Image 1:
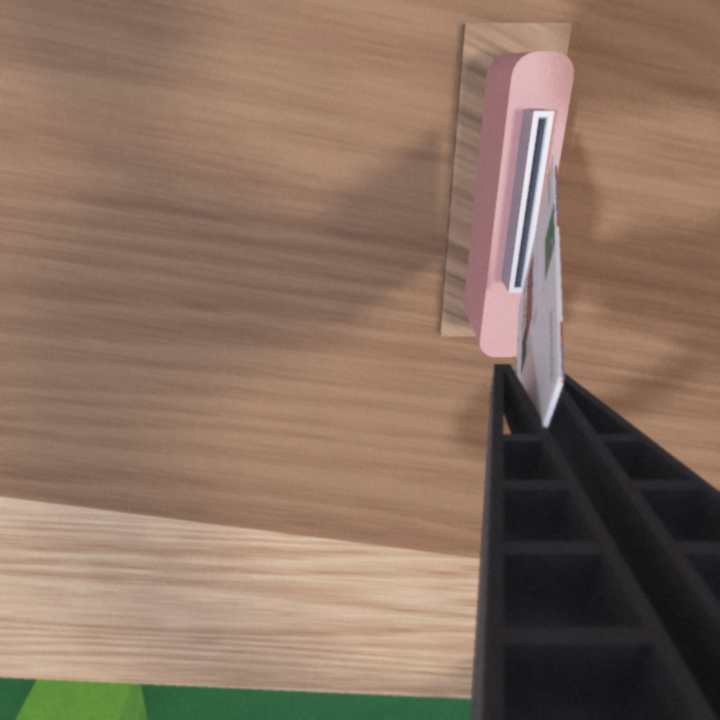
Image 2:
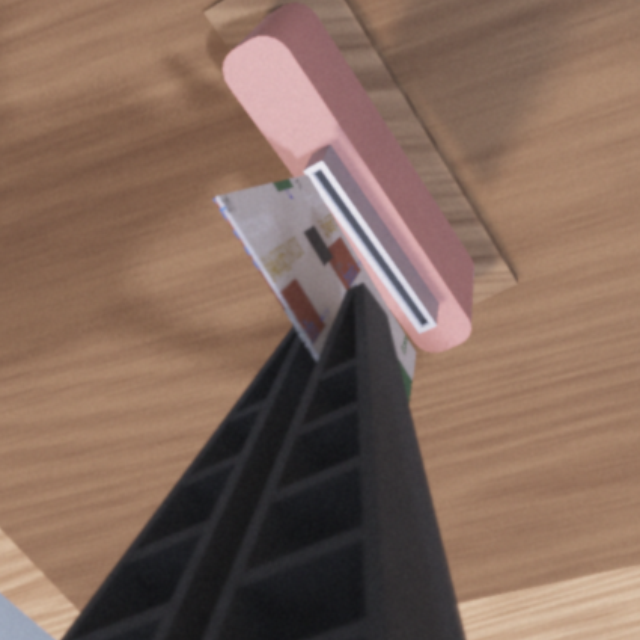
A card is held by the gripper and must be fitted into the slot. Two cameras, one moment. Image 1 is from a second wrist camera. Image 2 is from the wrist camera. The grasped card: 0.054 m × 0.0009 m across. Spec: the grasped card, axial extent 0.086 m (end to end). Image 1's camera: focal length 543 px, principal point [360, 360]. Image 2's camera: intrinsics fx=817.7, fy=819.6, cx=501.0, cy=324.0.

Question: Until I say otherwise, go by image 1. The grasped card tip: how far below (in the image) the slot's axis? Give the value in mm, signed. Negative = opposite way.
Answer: 4.9
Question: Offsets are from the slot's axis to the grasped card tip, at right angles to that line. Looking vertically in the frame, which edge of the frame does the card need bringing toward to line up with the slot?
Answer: The top edge
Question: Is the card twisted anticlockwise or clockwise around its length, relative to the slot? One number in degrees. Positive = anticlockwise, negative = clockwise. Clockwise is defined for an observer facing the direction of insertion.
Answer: 0
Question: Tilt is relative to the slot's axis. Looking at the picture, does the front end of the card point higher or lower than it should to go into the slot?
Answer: higher
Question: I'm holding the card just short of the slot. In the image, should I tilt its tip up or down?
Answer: Down
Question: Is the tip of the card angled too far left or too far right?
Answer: Too far right
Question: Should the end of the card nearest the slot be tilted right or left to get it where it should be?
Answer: left
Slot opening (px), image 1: [529, 209]
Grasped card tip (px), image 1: [535, 238]
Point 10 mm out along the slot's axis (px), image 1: [538, 216]
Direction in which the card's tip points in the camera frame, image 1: [0.23, -0.69, 0.68]
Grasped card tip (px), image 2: [362, 266]
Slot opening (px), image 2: [374, 252]
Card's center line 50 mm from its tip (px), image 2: [338, 303]
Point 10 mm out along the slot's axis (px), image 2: [369, 270]
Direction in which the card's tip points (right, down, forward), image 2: [-0.07, -0.22, 0.97]
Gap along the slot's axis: 17.4 mm
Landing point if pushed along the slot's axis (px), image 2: [371, 235]
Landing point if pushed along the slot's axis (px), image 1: [520, 223]
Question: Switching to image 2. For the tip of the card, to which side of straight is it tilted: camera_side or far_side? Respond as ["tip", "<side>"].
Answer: ["tip", "far_side"]
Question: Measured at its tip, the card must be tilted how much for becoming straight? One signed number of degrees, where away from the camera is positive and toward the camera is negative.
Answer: -21°
